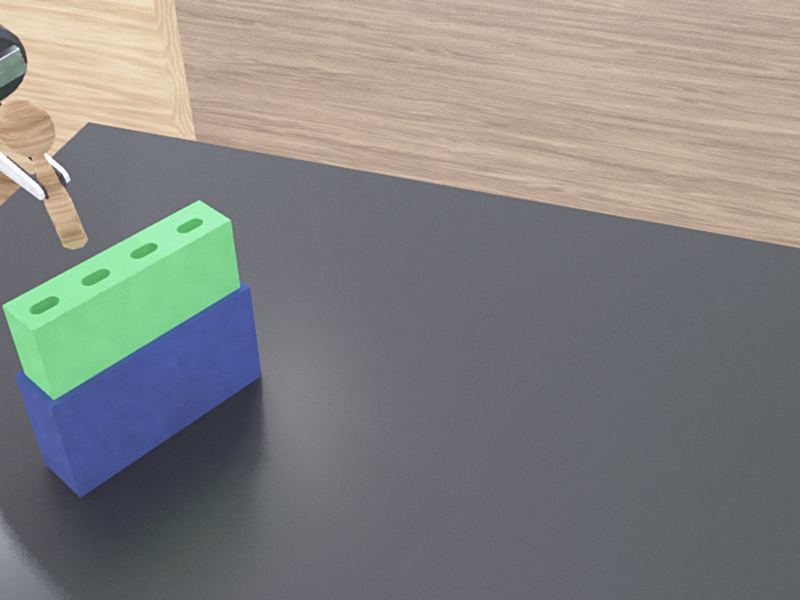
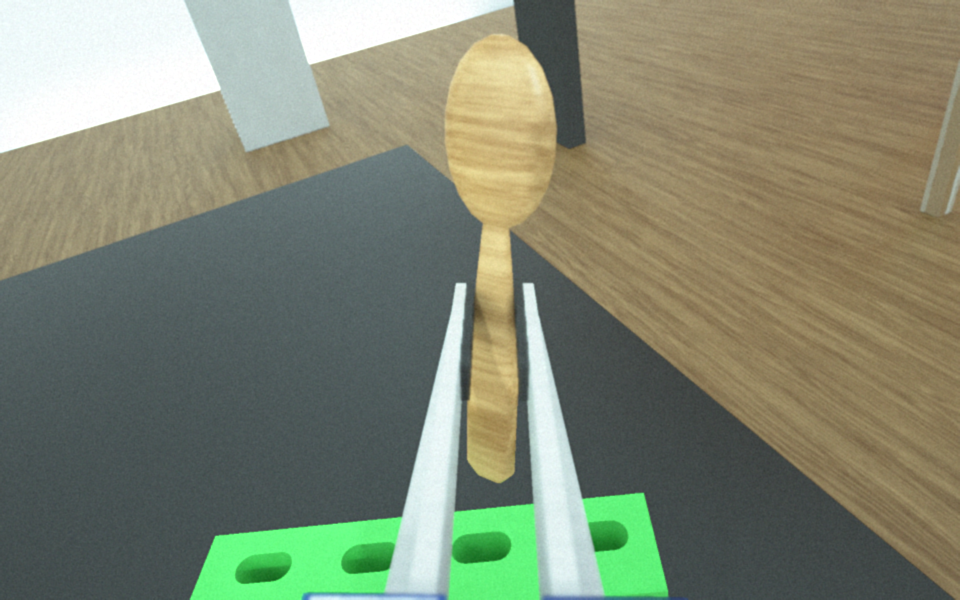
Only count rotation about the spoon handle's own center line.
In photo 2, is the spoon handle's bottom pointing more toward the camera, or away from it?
Away
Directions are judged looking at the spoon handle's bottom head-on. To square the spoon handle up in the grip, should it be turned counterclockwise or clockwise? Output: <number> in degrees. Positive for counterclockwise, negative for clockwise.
-29
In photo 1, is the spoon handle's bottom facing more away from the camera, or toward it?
Away
